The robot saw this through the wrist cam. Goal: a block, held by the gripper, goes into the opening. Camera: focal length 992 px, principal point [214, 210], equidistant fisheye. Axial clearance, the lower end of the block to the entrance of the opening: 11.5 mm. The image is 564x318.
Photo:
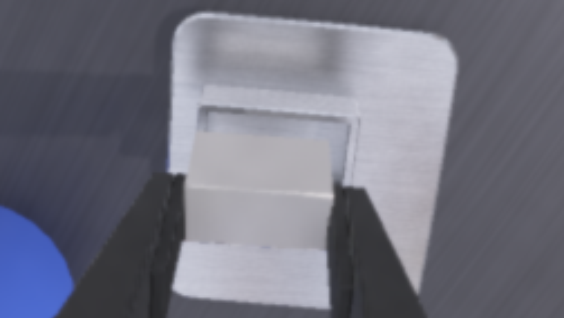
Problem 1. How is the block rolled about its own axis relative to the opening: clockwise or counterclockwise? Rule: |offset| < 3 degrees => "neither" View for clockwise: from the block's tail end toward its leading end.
neither

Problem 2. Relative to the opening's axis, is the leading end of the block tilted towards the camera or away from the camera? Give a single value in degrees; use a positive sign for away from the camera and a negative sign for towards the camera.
-3

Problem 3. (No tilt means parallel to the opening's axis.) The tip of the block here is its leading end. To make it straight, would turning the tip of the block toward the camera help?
No

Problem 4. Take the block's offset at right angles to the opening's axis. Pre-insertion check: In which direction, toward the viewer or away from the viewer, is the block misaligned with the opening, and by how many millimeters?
Toward the viewer, 3.2 mm

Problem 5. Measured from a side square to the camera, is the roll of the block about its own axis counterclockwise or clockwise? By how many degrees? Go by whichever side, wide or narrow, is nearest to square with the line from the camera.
Clockwise, 1 degree
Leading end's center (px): [260, 161]
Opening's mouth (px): [275, 152]
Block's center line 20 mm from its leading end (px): [256, 218]
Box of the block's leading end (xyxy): [193, 130, 328, 192]
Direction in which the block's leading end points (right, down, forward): [0.07, -0.49, 0.87]
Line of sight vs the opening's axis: 24 degrees
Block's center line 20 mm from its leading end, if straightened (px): [256, 213]
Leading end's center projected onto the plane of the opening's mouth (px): [262, 136]
